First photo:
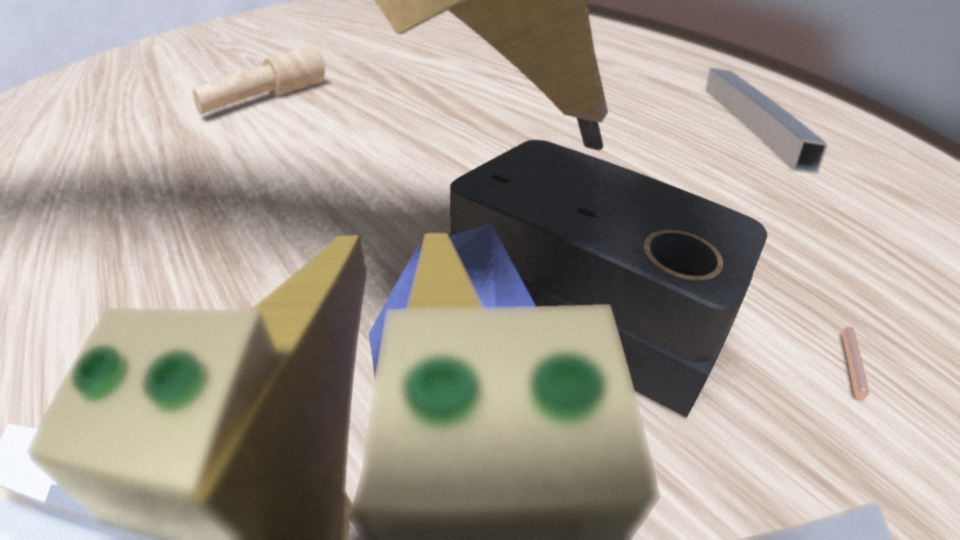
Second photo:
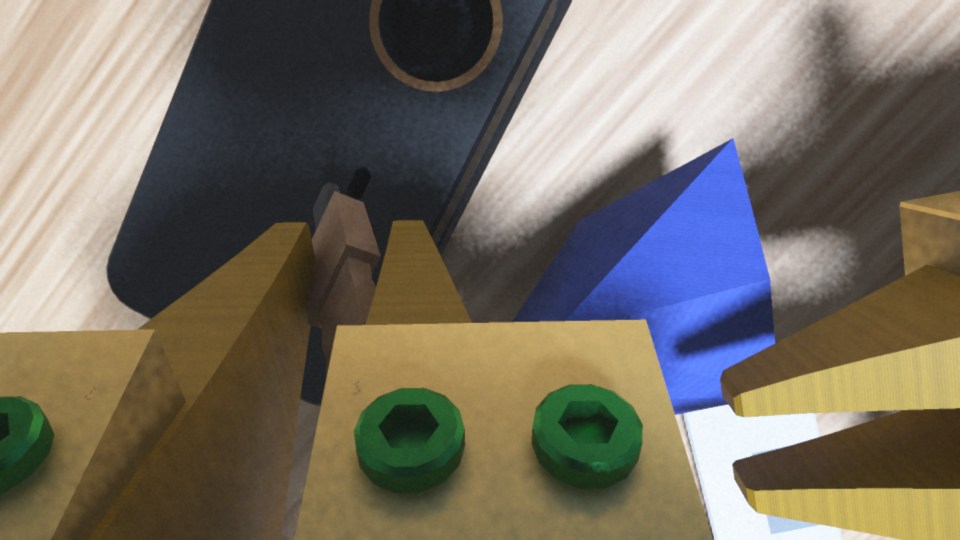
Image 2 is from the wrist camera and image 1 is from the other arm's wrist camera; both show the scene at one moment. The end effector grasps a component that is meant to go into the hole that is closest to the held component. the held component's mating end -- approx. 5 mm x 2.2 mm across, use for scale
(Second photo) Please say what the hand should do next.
Swing the component's tail end 22° toward the top of the picture and 17° away from the viewer, pivoting on its tip. Move the component 0.09 cm toward the top of the picture and 0.08 cm away from the viewer. Then push it straight in.

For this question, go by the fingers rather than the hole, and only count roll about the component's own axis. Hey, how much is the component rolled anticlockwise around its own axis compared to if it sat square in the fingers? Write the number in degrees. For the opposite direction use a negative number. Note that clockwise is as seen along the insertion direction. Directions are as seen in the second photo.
-30
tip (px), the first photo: (593, 146)
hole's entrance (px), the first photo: (586, 212)
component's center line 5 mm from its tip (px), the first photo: (589, 130)
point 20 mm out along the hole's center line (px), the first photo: (597, 139)
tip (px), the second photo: (325, 199)
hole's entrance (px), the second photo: (358, 184)
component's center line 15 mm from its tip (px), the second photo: (336, 250)
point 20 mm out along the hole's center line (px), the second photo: (314, 194)
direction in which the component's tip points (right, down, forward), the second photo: [-0.27, -0.46, 0.85]
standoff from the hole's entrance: 1.86 cm
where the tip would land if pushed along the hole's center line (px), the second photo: (364, 189)
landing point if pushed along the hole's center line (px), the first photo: (583, 213)

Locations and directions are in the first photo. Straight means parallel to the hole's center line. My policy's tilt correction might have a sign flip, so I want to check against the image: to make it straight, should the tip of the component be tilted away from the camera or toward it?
The tip should be tilted toward the camera.

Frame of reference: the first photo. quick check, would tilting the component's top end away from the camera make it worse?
no
